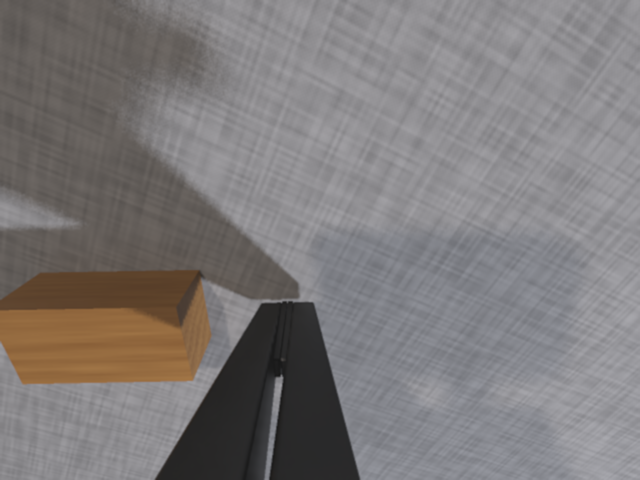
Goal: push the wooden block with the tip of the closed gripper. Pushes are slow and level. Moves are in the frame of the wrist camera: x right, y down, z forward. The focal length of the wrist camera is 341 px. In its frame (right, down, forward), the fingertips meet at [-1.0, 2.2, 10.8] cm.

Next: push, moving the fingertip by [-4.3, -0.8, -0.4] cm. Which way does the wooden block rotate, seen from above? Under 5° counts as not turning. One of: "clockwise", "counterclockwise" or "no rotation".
counterclockwise

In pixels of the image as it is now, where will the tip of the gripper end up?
[145, 286]
